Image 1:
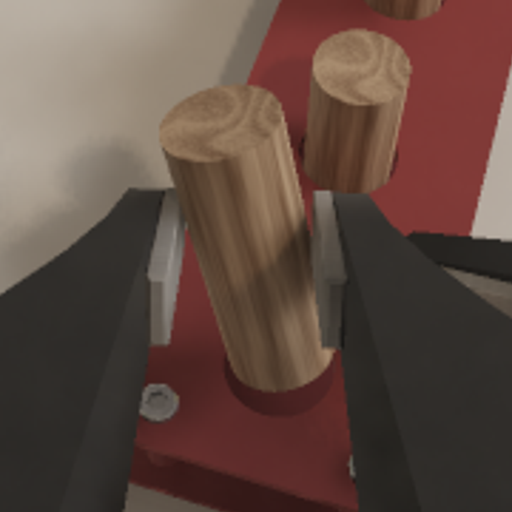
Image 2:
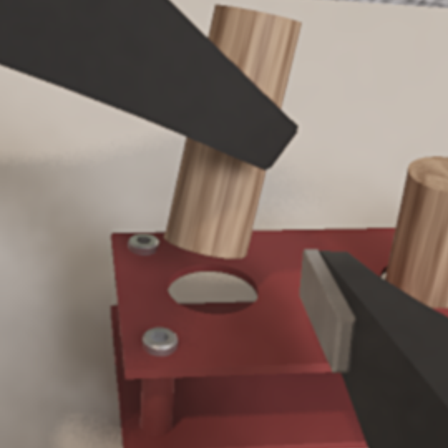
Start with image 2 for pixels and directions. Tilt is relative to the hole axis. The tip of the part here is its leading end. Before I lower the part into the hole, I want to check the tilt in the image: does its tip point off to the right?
No

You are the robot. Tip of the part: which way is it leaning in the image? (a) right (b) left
b

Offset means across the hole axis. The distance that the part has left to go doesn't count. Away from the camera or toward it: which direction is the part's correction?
Away from the camera.

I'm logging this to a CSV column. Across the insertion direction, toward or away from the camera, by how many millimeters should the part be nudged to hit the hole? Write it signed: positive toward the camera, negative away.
-1.0

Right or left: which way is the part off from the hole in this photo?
It's off to the left.

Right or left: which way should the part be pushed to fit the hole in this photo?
It should be pushed to the right.

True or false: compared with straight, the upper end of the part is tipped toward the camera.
False

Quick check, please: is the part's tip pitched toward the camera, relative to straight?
Yes
